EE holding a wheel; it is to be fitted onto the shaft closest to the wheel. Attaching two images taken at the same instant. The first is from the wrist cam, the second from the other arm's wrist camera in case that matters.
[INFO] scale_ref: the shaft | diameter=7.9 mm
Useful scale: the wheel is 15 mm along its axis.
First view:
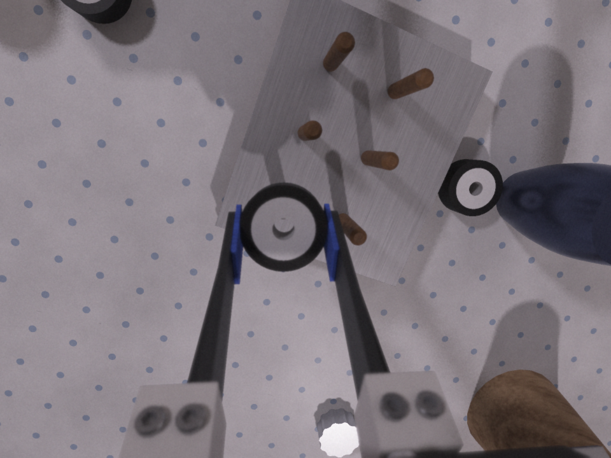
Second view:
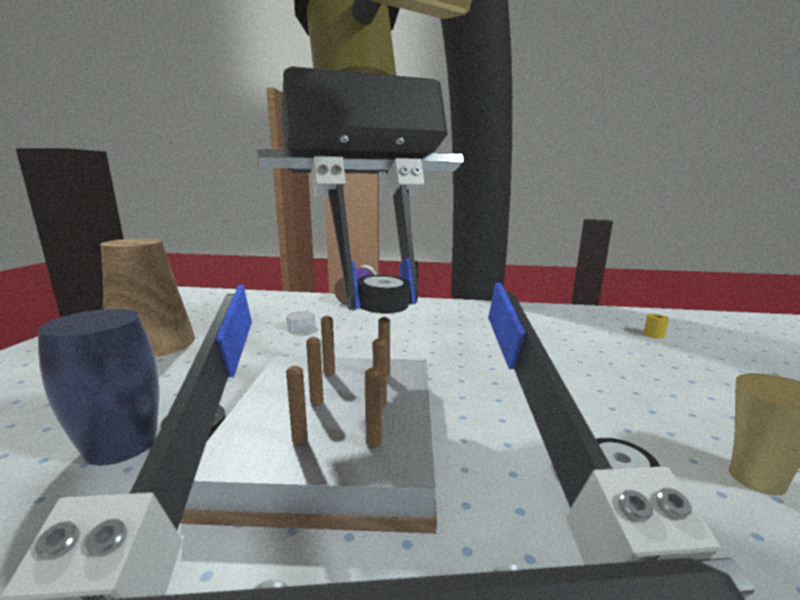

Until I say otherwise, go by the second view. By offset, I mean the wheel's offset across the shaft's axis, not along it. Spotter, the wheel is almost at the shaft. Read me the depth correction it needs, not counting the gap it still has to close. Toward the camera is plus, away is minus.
+3.2 mm

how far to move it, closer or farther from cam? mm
closer, 3.2 mm

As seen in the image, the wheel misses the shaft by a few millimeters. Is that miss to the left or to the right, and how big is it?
To the left, 1.1 mm

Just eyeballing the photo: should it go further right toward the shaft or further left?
It should go further right.

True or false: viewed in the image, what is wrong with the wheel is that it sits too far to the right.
False

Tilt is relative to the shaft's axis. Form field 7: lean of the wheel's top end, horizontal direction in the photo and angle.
Right, 3°
